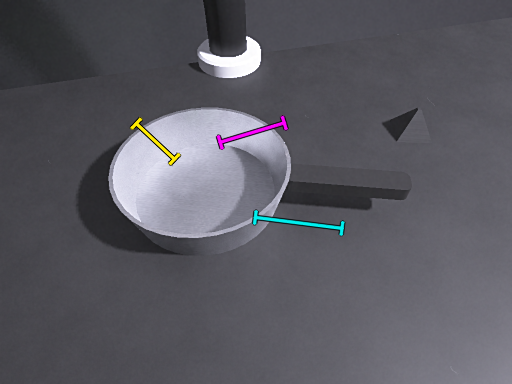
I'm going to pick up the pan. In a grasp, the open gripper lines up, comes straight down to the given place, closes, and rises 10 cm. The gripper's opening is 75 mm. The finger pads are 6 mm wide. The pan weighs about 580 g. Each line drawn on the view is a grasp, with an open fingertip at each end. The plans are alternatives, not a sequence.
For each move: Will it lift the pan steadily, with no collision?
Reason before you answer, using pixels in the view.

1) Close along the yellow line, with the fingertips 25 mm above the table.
Open fingertips: (136, 123) and (174, 159)
Way in: clear.
The fingers overlap it by 19 mm from their tips.
Width at the pads: 8 mm
Once gripped, the pads press on it about 20° from head-on.
Weight: about 580 g
Center of mass: (211, 184), 83 mm horizontally from the middle of where it's gripped
That's more twist than the pads can resist.
Answer: No

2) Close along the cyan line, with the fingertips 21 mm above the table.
Open fingertips: (255, 217) and (341, 228)
Way in: clear.
The fingers overlap it by 22 mm from their tips.
Width at the pads: 9 mm
Once gripped, the pads press on it about 25° from head-on.
Weight: about 580 g
Center of mass: (211, 184), 72 mm horizontally from the middle of where it's gripped
That's more twist than the pads can resist.
Answer: No
